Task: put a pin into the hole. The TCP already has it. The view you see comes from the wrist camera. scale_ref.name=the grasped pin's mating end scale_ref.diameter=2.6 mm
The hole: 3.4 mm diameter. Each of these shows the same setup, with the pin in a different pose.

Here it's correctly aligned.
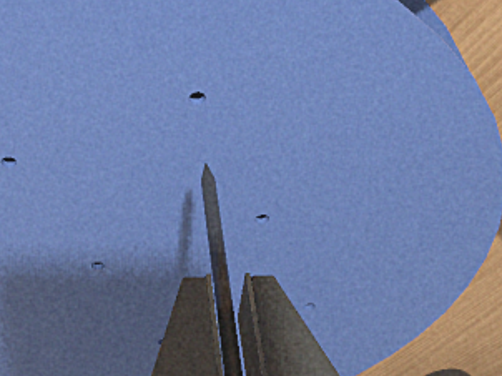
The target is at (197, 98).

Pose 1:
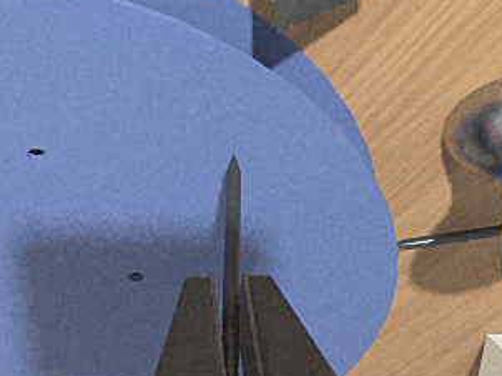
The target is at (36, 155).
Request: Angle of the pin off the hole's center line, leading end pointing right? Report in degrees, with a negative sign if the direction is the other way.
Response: +7.7
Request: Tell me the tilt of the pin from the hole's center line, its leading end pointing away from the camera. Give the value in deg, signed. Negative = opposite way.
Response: -4.6
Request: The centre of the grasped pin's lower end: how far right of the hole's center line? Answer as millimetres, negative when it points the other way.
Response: +34.8
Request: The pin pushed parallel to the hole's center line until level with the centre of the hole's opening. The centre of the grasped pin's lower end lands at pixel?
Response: (233, 154)
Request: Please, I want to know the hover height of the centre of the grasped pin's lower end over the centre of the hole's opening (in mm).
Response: 0.2
